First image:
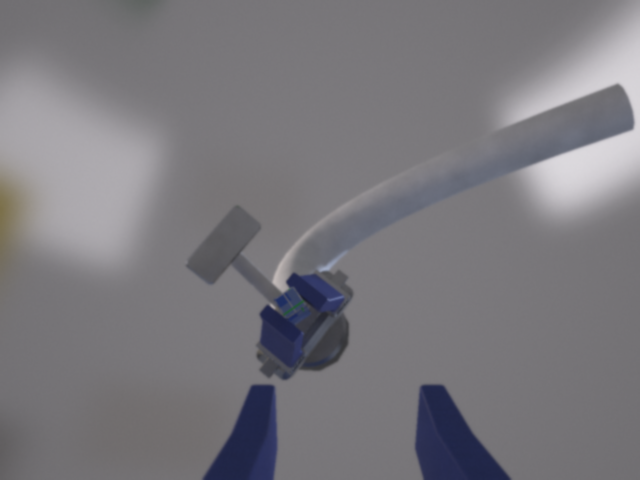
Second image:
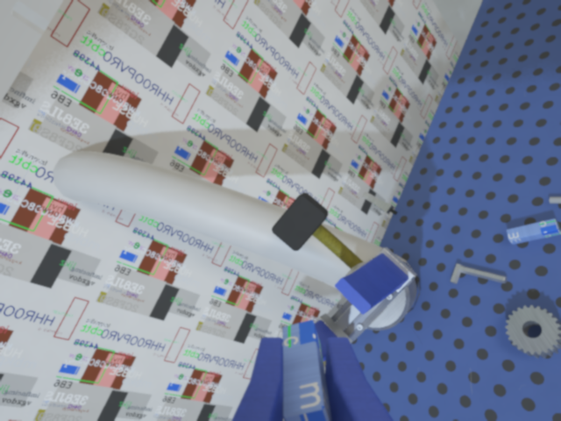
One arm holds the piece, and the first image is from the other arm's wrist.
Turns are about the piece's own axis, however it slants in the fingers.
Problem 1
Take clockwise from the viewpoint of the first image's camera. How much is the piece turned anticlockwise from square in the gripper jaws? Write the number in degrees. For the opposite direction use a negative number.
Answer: -16.6

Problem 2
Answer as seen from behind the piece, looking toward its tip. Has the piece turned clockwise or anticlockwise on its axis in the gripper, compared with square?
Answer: Anticlockwise

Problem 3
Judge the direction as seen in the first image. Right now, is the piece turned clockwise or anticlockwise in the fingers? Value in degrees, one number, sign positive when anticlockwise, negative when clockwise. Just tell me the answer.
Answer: -16.6

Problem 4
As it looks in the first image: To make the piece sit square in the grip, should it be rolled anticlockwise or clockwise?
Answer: Anticlockwise

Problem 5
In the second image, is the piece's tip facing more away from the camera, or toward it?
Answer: Away
